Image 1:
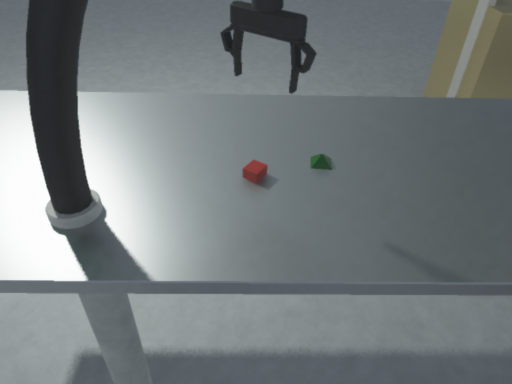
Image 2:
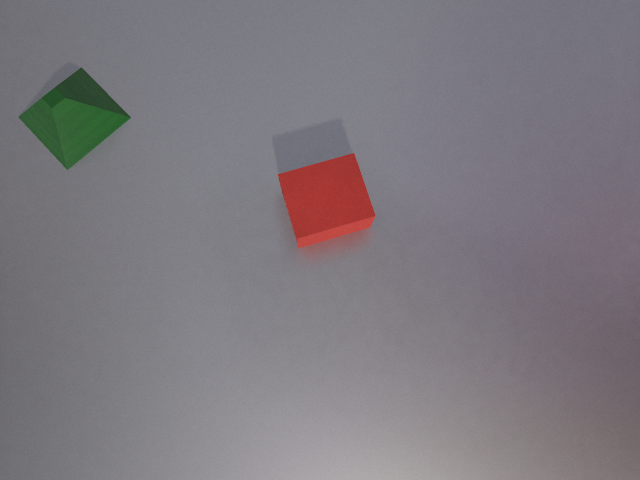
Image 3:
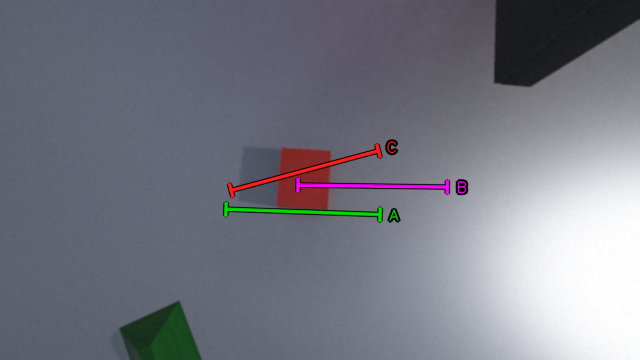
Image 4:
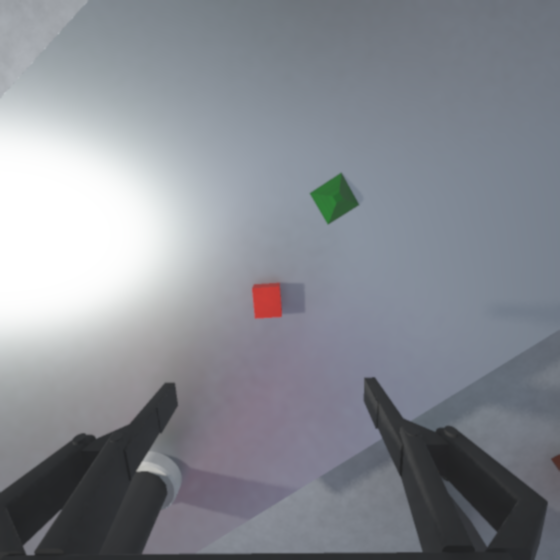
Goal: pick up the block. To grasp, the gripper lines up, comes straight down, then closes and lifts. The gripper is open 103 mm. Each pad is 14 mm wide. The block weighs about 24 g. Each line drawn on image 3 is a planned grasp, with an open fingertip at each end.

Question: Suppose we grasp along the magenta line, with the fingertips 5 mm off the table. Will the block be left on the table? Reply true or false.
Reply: true
